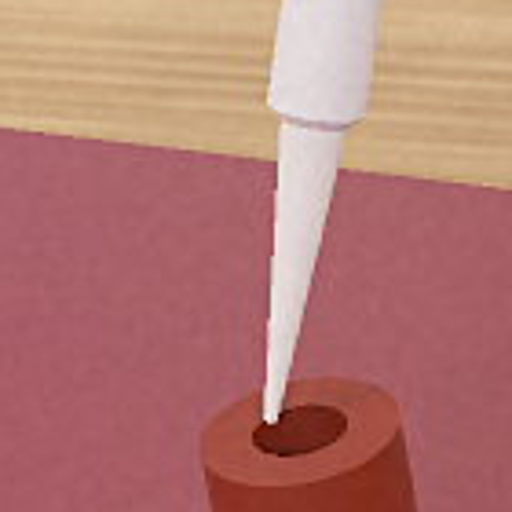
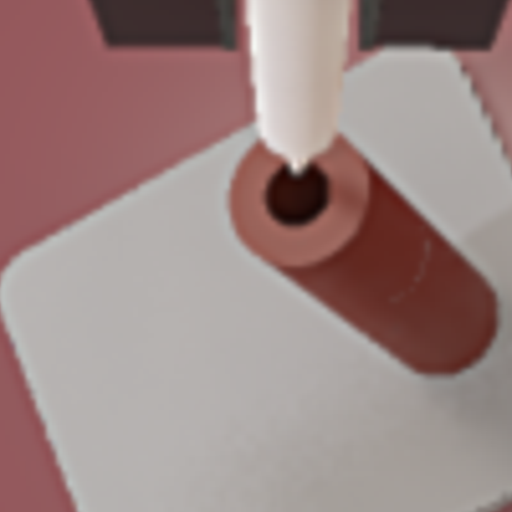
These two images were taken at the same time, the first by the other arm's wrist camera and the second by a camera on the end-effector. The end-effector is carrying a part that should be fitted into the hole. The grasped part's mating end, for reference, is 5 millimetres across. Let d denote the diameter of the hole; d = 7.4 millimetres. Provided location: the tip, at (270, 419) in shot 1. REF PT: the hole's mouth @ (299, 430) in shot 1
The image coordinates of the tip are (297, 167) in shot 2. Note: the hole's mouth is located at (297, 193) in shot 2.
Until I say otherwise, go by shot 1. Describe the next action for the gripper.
Tilt the part's tail end 18 degrees left and 10 degrees toward the camera, pivoting on its tip. Shift the part 0.002 m right and 0.002 m toward the camera. Then guide it straight in.
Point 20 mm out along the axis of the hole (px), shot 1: (254, 197)
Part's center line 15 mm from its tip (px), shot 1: (298, 231)
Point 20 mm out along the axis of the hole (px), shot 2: (228, 133)
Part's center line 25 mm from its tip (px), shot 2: (298, 118)
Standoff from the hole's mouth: 0.000 m
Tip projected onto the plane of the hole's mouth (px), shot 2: (298, 168)
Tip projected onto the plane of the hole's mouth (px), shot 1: (271, 423)
